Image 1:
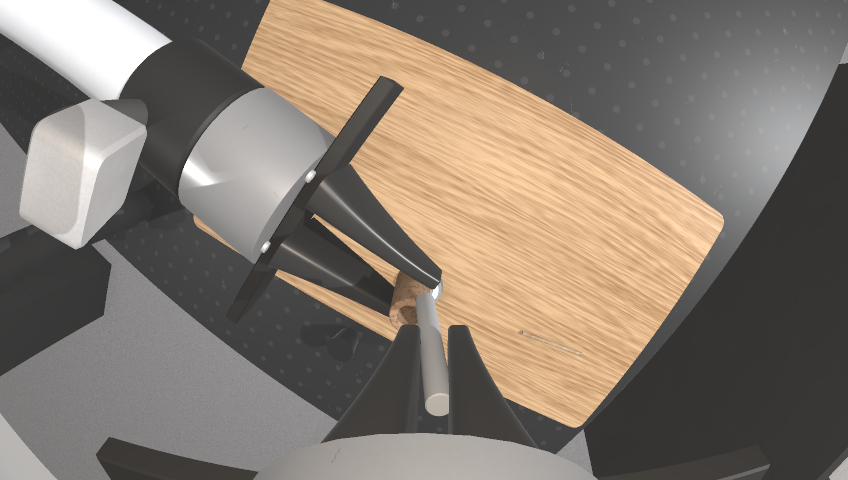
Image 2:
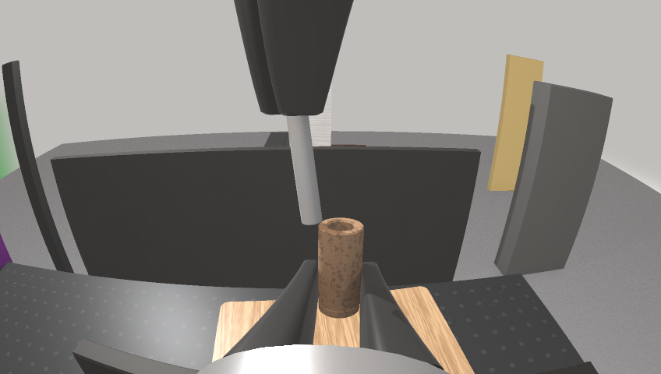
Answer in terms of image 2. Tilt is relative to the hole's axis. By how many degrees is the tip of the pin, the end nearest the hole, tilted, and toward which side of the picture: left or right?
7.8° to the right

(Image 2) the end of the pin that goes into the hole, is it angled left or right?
right

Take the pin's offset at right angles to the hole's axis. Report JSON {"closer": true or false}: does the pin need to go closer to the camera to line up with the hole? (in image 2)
{"closer": true}

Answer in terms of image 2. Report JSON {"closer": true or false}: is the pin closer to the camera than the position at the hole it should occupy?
{"closer": false}

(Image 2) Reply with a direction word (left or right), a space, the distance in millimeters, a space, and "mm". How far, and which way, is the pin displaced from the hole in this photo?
left 9.0 mm
